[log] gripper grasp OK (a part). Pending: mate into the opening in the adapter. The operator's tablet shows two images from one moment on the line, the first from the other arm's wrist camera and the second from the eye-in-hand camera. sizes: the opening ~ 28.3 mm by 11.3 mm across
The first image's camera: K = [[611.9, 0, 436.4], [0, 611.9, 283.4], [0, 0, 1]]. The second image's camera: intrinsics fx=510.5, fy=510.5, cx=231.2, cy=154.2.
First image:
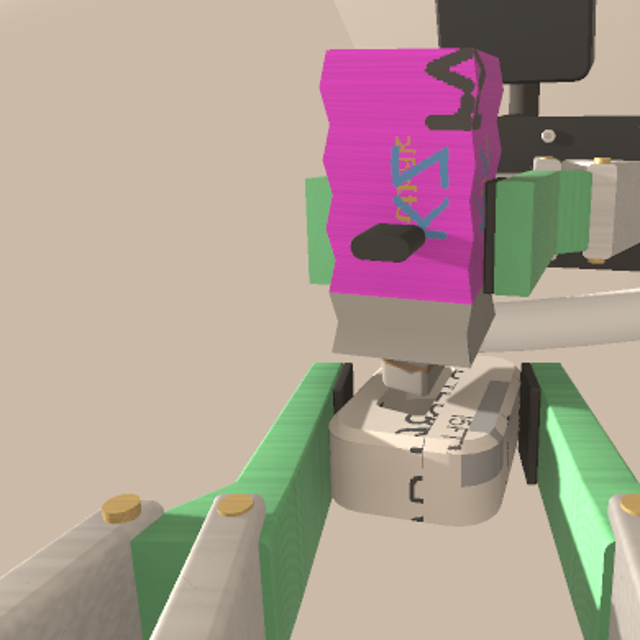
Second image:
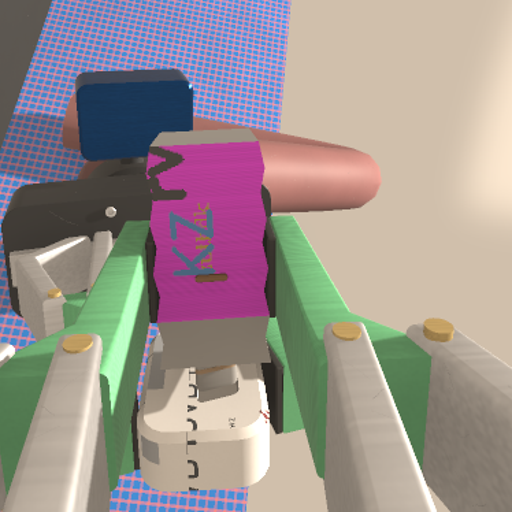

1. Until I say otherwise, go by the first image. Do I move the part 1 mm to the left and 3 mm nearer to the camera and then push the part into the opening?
No. Tilt the part's rear end 4.5 degrees further from the camera, pivoting on its tip. Then make that move, and push it straight in.
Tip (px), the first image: (420, 366)
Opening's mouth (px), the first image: (416, 387)
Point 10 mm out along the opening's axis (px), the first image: (416, 343)
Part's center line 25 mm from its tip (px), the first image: (420, 256)
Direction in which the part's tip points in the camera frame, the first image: [-0.01, 0.96, 0.29]
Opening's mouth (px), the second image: (217, 367)
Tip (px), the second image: (216, 361)
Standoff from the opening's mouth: 4 mm
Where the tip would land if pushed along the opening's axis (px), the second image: (216, 373)
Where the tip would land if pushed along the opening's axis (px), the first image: (420, 382)
